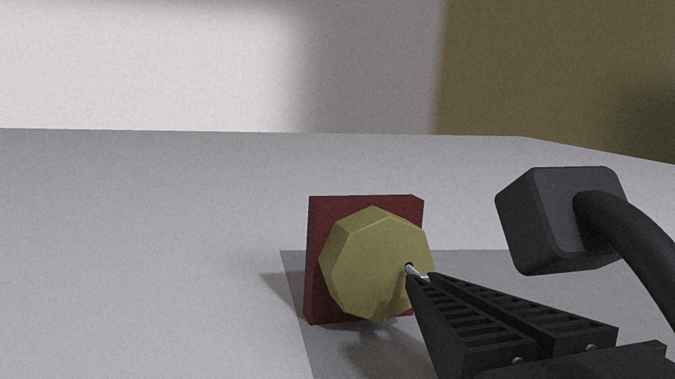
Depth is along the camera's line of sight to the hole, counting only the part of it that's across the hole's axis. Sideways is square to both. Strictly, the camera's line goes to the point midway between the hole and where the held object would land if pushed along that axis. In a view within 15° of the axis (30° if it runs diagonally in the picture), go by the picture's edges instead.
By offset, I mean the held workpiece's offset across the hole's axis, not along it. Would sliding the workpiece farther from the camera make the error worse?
No
